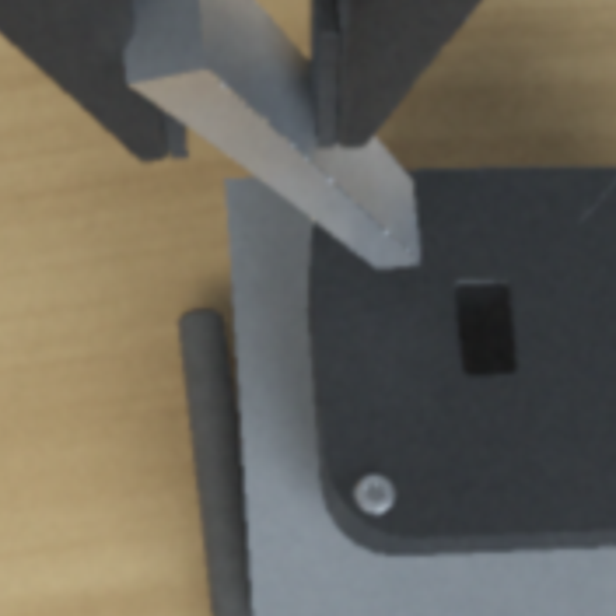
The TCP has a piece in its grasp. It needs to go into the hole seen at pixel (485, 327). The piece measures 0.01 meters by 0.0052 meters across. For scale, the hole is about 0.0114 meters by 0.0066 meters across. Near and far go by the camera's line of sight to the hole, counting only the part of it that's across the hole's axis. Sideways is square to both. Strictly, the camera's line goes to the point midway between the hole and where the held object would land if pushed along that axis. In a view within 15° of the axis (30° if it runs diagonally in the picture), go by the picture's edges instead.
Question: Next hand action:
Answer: Tilt the piece's upper end 12 degrees right and 13 degrees to the far side, pivoting on its tip. Move the piece 1.42 cm right and 0.45 cm to the near side. Then push it straight in.
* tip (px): (393, 223)
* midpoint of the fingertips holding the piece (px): (249, 112)
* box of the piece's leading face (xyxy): [367, 179, 420, 268]
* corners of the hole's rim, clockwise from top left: (454, 283), (508, 281), (517, 372), (462, 373)
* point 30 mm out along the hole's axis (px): (528, 250)
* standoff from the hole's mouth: 1.02 cm
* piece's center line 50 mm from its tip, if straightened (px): (438, 19)
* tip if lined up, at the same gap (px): (498, 304)
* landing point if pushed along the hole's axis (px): (387, 251)
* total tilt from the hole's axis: 18 degrees
